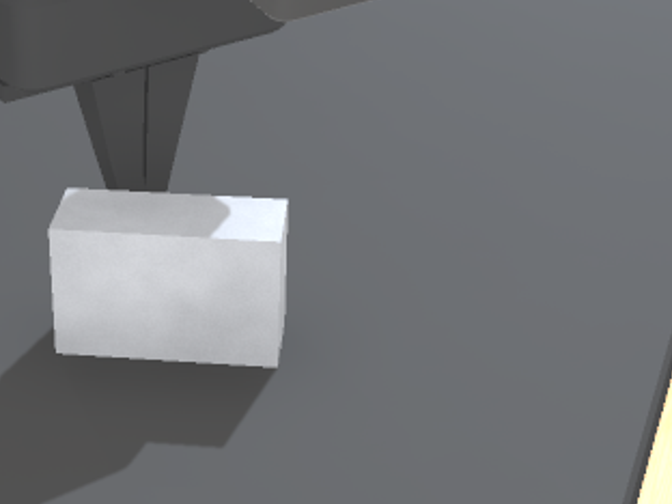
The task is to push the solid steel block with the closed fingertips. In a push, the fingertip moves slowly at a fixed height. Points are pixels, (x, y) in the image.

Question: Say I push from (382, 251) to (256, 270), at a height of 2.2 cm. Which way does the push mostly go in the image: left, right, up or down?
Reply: left

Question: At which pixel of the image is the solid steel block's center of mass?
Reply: (171, 276)

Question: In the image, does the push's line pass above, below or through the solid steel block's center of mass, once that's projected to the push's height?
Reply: Through it

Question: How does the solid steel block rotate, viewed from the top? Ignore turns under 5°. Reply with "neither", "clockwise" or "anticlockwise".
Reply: neither
